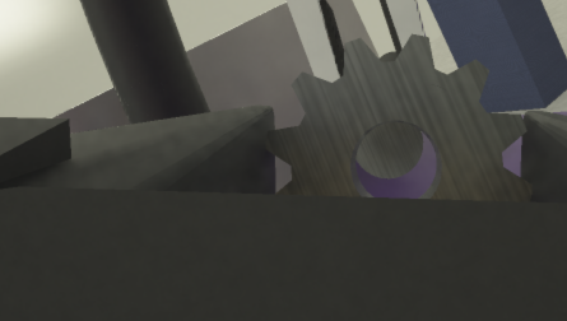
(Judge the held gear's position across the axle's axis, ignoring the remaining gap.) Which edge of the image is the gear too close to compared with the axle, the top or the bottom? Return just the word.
bottom
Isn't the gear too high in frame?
No
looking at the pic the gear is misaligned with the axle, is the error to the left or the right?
to the right
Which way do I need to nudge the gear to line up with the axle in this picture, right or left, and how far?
Left, 1.6 mm
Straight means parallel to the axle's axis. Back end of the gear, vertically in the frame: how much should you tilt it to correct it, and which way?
10°, down
